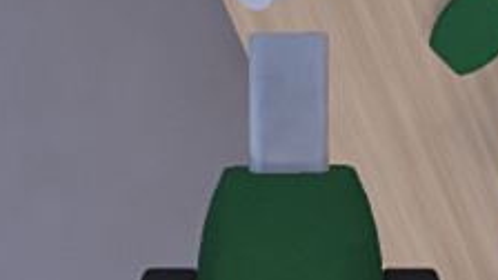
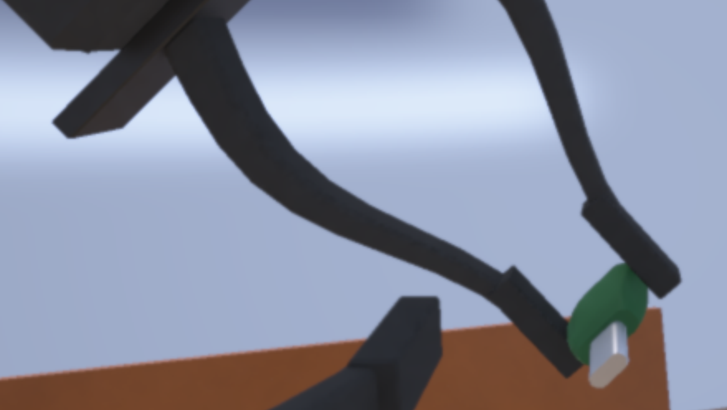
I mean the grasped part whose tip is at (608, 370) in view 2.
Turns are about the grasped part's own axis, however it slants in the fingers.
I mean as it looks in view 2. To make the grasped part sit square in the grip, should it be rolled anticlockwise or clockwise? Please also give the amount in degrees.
clockwise, 3 degrees
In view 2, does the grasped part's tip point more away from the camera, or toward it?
toward
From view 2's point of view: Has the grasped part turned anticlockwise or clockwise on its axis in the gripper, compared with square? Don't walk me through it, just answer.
anticlockwise
